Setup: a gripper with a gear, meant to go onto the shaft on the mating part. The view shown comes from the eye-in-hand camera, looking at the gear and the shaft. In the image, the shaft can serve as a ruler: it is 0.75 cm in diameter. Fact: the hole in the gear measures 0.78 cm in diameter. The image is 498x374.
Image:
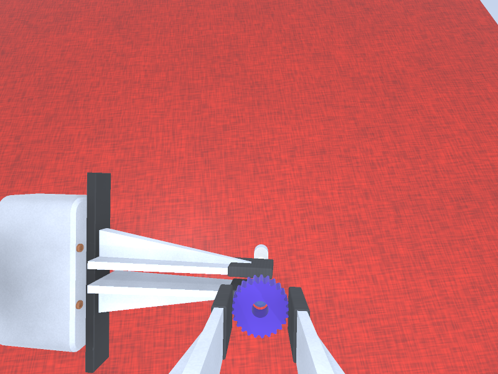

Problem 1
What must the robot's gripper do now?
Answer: It's lined up and straight, so slide it straight on.
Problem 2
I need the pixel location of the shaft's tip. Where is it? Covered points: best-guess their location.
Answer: (260, 301)
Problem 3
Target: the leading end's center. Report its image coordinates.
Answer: (260, 301)
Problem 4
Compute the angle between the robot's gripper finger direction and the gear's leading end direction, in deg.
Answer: 1
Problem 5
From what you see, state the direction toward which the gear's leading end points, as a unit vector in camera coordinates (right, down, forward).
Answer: [0.05, -0.02, 1.00]
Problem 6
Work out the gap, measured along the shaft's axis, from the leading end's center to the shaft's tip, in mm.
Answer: 0.7
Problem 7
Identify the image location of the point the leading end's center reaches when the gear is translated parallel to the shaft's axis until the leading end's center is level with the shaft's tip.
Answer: (260, 301)
